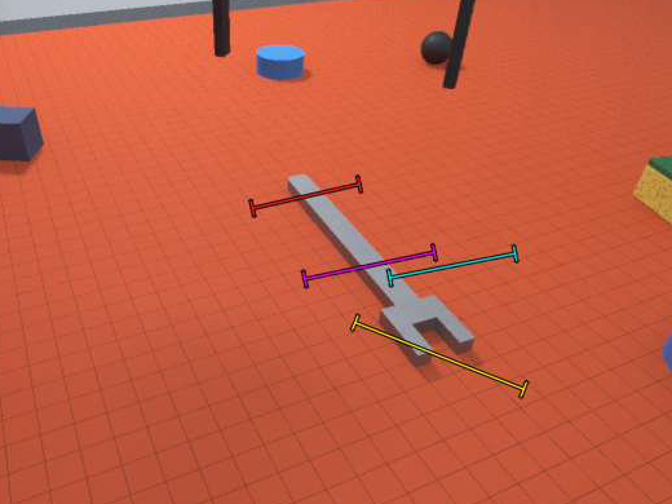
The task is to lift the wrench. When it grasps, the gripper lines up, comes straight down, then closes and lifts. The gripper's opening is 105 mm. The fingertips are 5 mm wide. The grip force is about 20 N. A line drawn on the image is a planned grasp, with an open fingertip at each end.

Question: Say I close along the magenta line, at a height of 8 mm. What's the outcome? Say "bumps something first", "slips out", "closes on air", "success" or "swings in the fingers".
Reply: success
